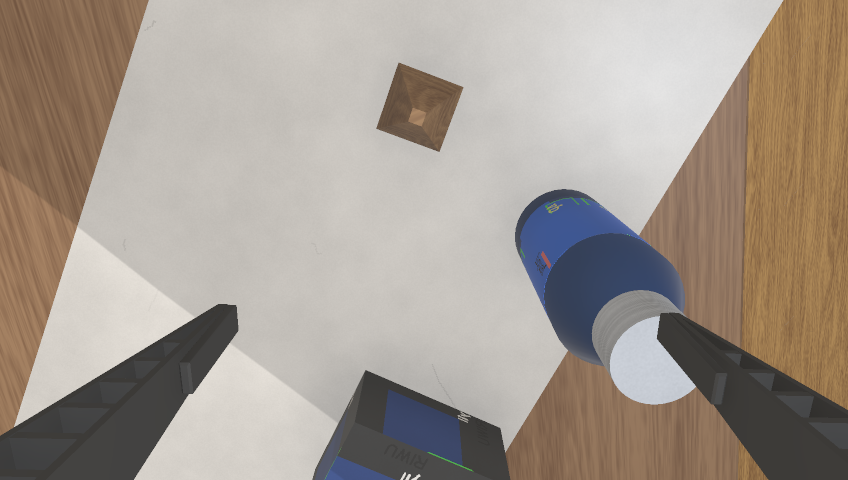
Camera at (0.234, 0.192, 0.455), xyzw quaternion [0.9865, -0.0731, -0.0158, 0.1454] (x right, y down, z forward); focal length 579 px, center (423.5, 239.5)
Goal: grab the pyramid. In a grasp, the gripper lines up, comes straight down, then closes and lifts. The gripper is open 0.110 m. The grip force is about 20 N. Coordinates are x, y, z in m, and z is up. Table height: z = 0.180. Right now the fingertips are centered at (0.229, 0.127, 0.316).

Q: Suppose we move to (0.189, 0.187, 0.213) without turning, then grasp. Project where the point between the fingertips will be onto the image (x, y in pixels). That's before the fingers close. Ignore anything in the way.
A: (321, 94)

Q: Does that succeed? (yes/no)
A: yes
